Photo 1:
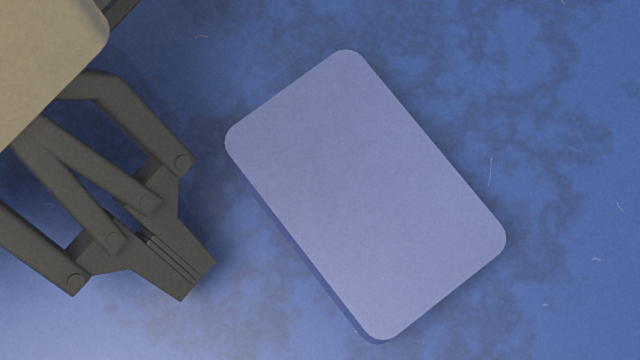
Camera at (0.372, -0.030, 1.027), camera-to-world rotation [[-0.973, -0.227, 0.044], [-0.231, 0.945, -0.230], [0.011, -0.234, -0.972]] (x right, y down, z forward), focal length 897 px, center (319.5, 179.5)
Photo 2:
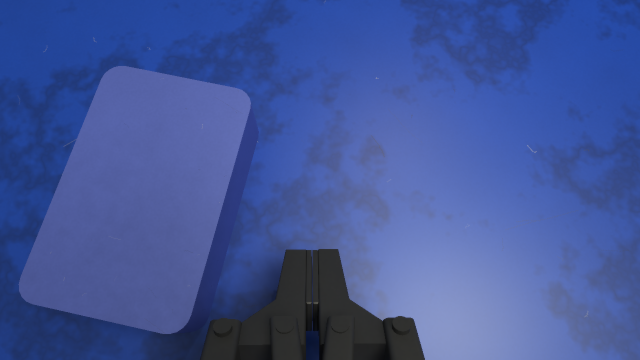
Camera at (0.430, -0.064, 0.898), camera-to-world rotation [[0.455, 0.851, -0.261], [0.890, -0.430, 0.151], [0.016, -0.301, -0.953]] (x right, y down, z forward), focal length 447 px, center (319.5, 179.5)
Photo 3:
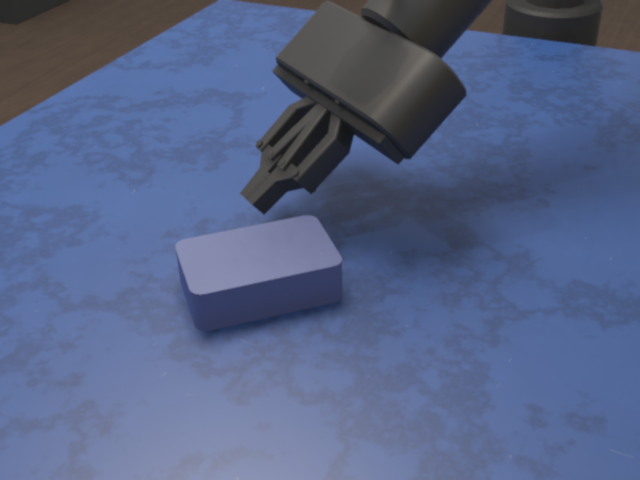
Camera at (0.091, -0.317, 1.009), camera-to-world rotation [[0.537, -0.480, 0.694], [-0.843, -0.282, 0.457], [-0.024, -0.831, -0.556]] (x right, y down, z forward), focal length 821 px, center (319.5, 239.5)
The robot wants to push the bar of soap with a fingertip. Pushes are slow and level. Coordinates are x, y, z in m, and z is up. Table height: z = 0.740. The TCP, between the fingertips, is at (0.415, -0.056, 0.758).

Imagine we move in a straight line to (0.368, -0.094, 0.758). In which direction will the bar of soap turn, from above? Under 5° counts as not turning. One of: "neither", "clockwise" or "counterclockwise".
neither
